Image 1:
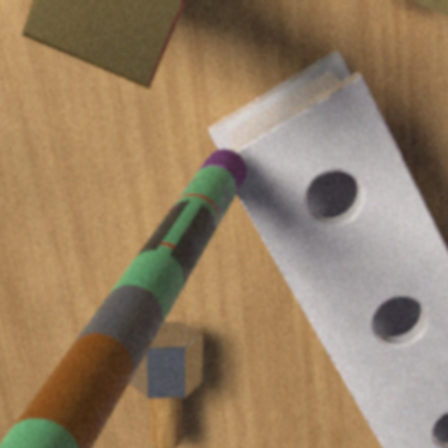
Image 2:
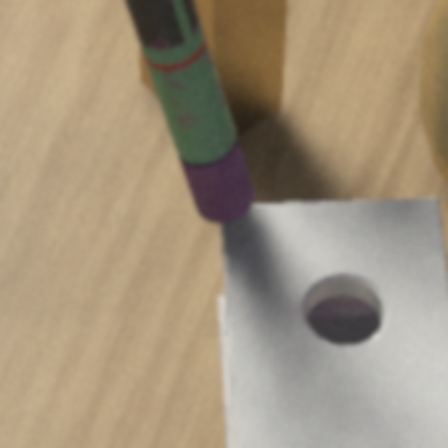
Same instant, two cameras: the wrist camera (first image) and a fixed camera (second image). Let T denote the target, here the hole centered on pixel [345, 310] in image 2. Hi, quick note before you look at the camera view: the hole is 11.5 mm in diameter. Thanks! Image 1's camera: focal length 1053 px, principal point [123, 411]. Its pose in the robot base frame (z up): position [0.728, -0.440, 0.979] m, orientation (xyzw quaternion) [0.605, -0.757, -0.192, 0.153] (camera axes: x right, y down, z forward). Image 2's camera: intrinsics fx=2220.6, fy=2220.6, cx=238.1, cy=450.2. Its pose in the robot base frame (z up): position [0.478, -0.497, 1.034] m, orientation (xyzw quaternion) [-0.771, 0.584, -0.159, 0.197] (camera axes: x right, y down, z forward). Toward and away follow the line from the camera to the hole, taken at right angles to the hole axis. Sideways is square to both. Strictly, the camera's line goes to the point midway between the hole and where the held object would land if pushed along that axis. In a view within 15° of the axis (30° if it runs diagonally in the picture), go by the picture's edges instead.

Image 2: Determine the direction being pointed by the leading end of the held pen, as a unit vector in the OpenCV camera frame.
[0.21, 0.58, 0.79]

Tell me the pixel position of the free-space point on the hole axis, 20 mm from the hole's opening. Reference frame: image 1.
[352, 229]

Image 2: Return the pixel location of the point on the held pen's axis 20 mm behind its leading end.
[195, 111]

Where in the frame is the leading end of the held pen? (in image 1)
[226, 169]

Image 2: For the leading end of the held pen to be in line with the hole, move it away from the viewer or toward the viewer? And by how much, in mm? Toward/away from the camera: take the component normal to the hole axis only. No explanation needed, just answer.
16.0 mm toward

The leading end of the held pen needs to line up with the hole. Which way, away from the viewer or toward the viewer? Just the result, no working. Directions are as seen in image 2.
toward

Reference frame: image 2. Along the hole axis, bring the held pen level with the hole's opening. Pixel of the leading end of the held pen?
[226, 213]

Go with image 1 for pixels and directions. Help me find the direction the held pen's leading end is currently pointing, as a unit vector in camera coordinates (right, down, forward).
[0.26, -0.46, 0.85]

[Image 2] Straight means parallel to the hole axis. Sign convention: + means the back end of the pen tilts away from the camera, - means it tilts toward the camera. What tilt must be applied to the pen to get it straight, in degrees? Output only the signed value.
-6

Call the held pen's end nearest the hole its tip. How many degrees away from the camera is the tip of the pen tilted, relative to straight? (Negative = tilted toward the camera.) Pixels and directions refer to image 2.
-6°

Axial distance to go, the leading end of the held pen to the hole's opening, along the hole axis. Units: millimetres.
2.0 mm

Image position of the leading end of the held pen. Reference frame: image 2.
[226, 205]

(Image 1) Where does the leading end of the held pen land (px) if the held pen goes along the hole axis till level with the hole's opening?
[225, 166]

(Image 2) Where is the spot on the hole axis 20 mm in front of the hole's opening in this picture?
[353, 231]

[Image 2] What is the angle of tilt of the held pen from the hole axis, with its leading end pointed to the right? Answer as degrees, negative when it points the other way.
14

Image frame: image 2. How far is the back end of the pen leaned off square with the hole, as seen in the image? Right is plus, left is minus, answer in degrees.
-14°

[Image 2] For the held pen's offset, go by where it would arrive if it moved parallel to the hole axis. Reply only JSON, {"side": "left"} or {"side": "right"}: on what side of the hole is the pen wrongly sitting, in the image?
{"side": "left"}

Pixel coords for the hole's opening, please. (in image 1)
[334, 198]

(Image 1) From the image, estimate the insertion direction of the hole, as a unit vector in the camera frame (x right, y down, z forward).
[0.00, -0.48, 0.88]
